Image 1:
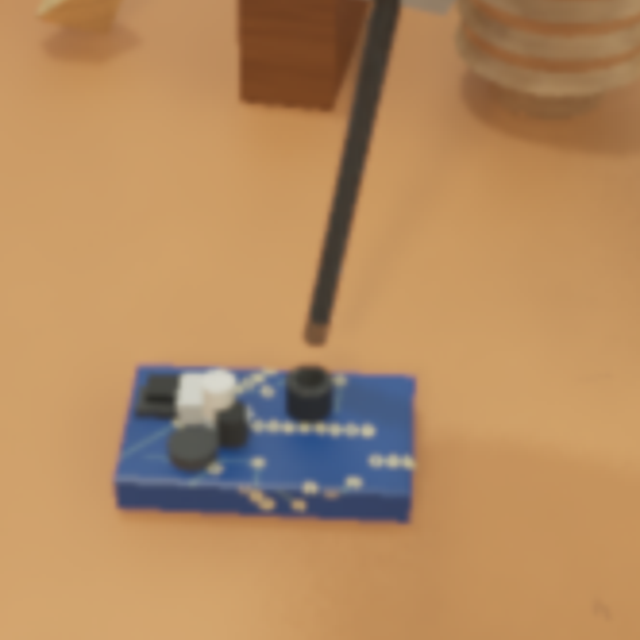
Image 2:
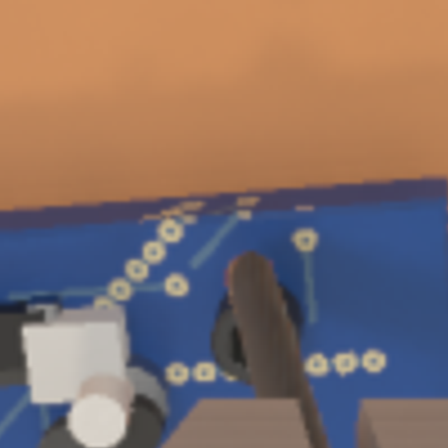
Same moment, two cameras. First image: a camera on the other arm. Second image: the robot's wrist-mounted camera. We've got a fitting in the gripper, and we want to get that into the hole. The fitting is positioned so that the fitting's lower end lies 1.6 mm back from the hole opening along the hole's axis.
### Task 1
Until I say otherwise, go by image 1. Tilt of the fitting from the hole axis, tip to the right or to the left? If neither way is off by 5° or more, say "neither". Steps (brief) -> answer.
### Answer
Tip at (314, 340)
30 mm back along its center line: (354, 155)
If it were straight, that would be at (317, 159)
The difference has a component of 36.9 px to the right
At about 7.62 px/mm, that's 36.9 / 7.62 = 4.8 mm
Its rear end leans asin(4.8 / 30) = 9° that way, so its tip points to the left
Answer: left

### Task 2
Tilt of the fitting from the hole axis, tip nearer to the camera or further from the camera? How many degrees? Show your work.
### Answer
If it were straight, the fitting would be seen about 51° from end-on
It's seen about 54° from end-on
Its rear end leans 54 - 51 = 3° further from the camera, so its tip points nearer to the camera
Answer: nearer, 3°

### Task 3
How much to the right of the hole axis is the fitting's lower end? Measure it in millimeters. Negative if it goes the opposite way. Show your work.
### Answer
Tip at (314, 340), hole at (309, 377)
Gap along the axis ≈ 1.6 mm
Pushed straight in, it lands at (314, 348)
Its miss has a component of 4.7 px to the right
Scale that way ≈ 6.81 px/mm
Offset = 4.7 / 6.81 = 0.7 mm
Answer: 0.7

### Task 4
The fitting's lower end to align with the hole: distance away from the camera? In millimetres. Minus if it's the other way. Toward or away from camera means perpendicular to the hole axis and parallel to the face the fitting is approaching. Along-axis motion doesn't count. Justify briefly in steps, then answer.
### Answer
Image 1: tip at (314, 340), hole at (309, 377)
Image 2: tip at (249, 275), hole at (254, 345)
Let g be the gap along the axis, d the offset away from image 1's camera, and s the offset to the right in image 1
s ≈ 0.7 mm
In image 1 it looks 5.4 mm out along the axis: 0.76 g + 0.65 d = 5.4
In image 2 it looks -5.3 mm out along the axis: 0.37 g - 0.88 d - 0.31 s = -5.3
Solving: g = 1.6 mm, d = 6.4 mm
Answer: -6.4
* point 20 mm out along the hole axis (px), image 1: (310, 263)
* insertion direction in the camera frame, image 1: [0.02, 0.62, 0.79]
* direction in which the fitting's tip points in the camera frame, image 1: [-0.14, 0.64, 0.75]
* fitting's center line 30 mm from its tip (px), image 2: (283, 394)
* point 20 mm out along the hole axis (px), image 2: (233, 445)
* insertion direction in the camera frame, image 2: [0.15, -0.38, 0.91]
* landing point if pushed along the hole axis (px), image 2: (251, 268)

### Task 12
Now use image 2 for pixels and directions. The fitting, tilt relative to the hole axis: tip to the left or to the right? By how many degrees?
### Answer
left, 8°

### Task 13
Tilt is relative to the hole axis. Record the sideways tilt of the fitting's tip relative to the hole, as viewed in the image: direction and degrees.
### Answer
Left, 8°
